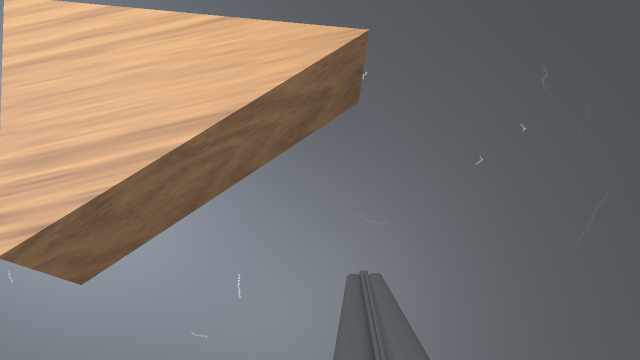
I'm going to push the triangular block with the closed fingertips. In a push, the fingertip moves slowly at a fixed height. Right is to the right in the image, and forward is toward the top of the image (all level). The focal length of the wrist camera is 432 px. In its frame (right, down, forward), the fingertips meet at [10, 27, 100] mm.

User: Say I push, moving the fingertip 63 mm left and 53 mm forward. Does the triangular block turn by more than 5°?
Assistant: No.

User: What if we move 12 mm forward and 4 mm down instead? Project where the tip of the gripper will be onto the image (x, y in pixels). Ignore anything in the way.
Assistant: [361, 249]

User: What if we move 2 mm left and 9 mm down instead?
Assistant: [350, 300]
